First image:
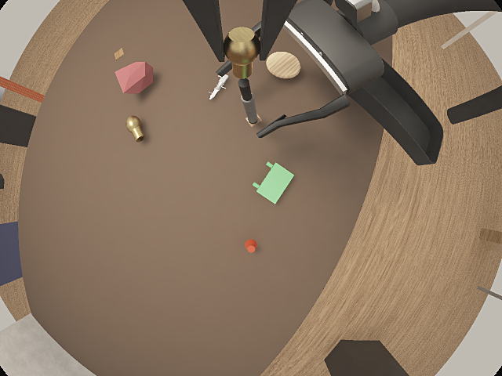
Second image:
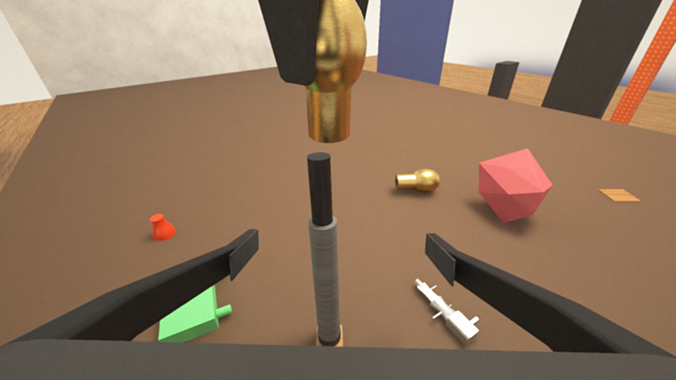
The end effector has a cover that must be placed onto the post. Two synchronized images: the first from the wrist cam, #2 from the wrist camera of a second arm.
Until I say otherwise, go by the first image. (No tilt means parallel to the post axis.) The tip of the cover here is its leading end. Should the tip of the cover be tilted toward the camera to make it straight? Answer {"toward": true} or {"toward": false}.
{"toward": false}
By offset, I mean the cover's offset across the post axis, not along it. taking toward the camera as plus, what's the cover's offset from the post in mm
-6.3 mm
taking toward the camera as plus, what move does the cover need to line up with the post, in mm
+6.3 mm
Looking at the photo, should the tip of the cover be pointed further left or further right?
It should be pointed further right.
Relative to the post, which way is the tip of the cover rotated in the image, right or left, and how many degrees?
Left, 7.2 degrees
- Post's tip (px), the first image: [243, 82]
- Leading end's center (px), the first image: [242, 71]
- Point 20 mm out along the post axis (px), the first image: [240, 72]
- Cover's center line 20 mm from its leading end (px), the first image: [242, 58]
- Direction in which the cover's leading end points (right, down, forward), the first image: [-0.02, 0.04, 1.00]
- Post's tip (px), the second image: [318, 156]
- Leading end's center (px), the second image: [329, 134]
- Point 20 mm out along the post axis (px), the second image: [316, 112]
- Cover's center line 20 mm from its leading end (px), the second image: [328, 87]
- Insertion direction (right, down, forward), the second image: [0.02, 0.89, 0.45]
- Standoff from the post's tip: 11.3 mm
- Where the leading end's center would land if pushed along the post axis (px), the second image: [330, 158]
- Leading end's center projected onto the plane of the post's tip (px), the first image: [243, 77]
